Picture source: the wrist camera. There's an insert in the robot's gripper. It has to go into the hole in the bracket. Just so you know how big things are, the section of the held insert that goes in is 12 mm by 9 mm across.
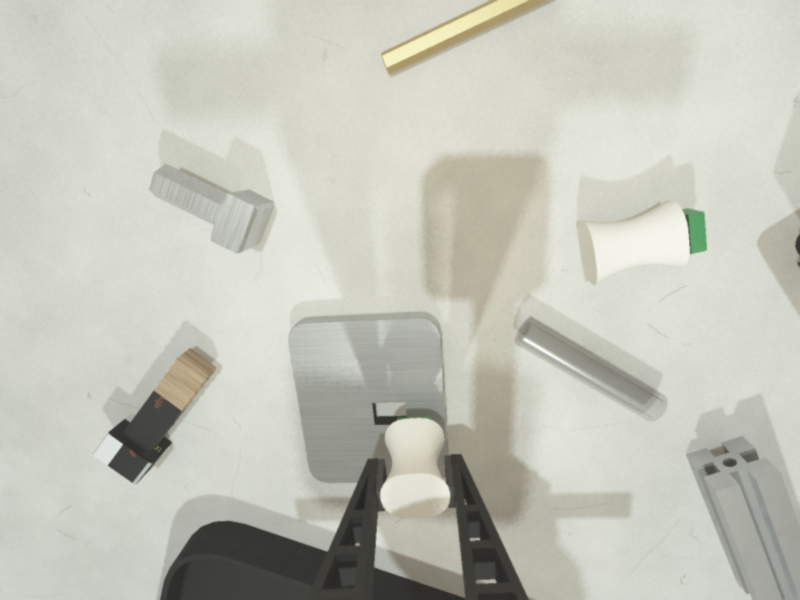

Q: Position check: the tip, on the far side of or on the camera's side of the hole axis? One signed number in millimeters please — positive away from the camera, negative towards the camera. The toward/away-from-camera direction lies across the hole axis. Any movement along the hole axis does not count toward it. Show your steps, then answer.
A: Tip at (414, 426), hole at (389, 413)
Gap along the axis ≈ 2.6 mm
Pushed straight in, it lands at (414, 422)
Its miss has a component of 4.1 px away from the camera
Scale that way ≈ 2.39 px/mm
Offset = 4.1 / 2.39 = 1.7 mm
Answer: 1.7
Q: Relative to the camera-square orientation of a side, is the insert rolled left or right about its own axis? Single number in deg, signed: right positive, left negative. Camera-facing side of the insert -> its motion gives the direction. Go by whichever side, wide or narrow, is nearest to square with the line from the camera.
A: -4
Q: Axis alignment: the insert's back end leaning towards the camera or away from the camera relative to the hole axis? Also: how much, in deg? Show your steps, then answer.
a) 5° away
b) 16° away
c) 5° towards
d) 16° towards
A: If it were straight, the insert would be seen about 33° from end-on
It's seen about 38° from end-on
Its back end leans 38 - 33 = 5° away from the camera, so its tip points towards the camera
Answer: a
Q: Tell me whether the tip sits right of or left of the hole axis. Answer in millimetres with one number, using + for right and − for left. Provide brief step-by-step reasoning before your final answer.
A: Tip at (414, 426), hole at (389, 413)
Gap along the axis ≈ 2.6 mm
Pushed straight in, it lands at (414, 422)
Its miss has a component of 26.3 px right
Scale that way ≈ 2.73 px/mm
Offset = 26.3 / 2.73 = 9.6 mm
Answer: 9.6
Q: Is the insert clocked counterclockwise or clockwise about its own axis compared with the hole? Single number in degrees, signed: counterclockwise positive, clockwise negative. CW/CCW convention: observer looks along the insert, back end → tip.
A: 0
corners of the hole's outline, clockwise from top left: (372, 403), (405, 402), (407, 424), (374, 425)
